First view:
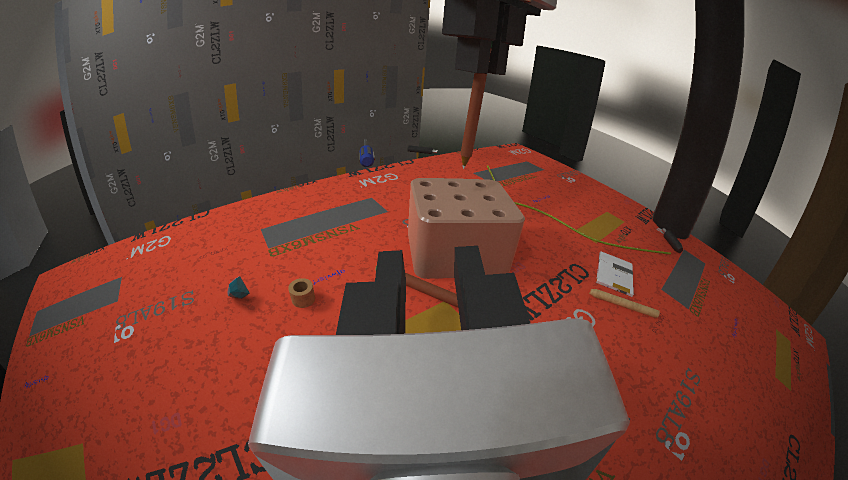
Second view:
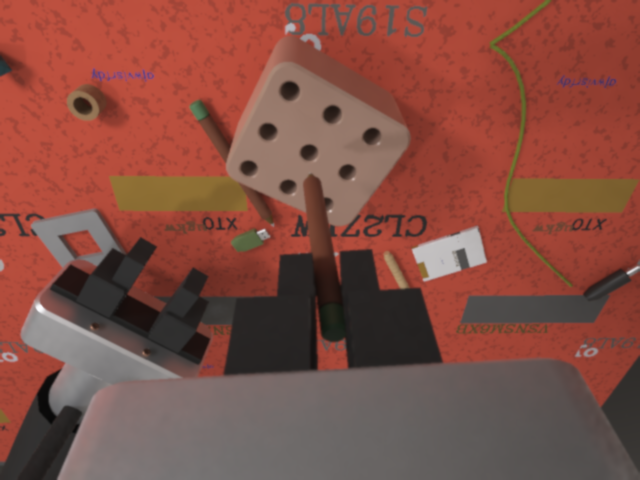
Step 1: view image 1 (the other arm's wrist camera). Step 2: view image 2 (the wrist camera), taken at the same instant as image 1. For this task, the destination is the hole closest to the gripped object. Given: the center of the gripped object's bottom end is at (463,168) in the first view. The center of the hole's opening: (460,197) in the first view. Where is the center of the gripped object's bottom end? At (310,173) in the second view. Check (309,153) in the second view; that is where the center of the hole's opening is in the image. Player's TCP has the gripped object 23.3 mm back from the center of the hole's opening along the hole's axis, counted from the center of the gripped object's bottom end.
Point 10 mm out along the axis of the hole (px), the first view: (462,185)
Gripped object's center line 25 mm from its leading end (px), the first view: (469,136)
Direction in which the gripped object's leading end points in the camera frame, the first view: [-0.13, 0.83, 0.54]
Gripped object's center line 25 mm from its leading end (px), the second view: (314,201)
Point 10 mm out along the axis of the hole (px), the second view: (309,162)
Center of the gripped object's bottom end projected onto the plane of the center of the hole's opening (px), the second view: (310,151)
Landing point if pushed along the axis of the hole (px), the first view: (459,196)
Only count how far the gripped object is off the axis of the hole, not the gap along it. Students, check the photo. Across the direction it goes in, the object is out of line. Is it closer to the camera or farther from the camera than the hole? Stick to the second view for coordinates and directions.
Closer
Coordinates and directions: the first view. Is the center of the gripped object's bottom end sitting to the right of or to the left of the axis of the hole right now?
Left
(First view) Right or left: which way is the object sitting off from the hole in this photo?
left
